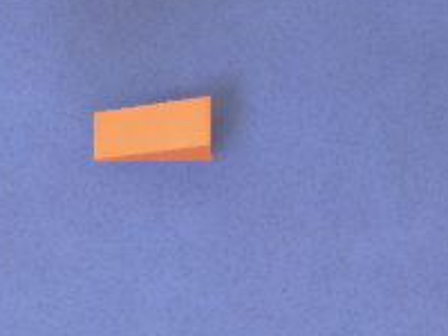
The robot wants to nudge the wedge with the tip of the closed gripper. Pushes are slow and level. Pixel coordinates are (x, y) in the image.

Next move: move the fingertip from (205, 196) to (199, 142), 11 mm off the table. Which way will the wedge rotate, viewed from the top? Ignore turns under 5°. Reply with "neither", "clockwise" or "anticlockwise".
anticlockwise
